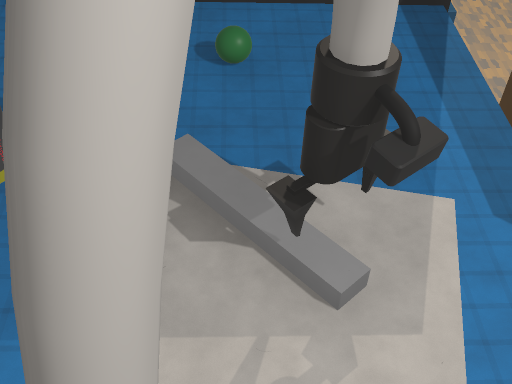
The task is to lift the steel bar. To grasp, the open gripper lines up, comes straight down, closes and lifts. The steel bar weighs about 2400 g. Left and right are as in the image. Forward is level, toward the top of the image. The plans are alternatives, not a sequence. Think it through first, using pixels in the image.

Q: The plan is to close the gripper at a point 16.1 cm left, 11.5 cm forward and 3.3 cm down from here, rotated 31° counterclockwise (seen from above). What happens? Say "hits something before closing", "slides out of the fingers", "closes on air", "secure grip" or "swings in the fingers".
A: Open fingertips: [164, 183] and [196, 134]
Their height above the table: 1.3 cm
Way in: clear.
The fingers overlap it by 1.4 cm from their tips.
Width at the pads: 5.2 cm
Once gripped, the pads press on it about 20° from head-on.
Weight: about 2400 g
Center of mass: [254, 212], 12.1 cm horizontally from the middle of where it's gripped
That's more twist than the pads can resist.
Answer: swings in the fingers

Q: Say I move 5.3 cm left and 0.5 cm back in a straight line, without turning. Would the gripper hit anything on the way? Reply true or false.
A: Path of the gripper's tip: [331, 211] to [278, 214]
Height above the table: 4.6 cm to 4.6 cm
Nothing is in the way.
Answer: false

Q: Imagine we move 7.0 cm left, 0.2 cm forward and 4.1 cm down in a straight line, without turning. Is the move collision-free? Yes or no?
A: Path of the gripper's tip: [331, 211] to [259, 236]
Height above the table: 4.6 cm to 0.5 cm
Nothing is in the way.
Answer: Yes
